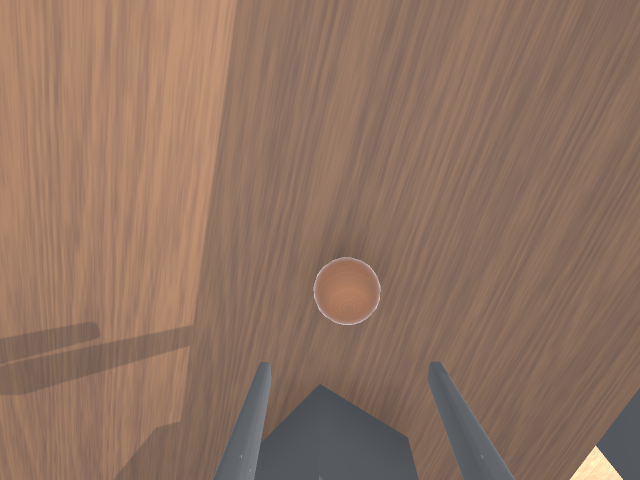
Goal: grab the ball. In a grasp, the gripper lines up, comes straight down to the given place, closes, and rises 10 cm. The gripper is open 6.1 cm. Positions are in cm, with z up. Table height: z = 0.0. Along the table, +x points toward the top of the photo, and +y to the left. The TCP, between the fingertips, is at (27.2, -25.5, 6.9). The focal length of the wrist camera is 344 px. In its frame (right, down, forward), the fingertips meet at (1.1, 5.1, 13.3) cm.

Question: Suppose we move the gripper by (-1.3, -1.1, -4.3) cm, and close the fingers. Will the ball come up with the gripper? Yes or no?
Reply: No
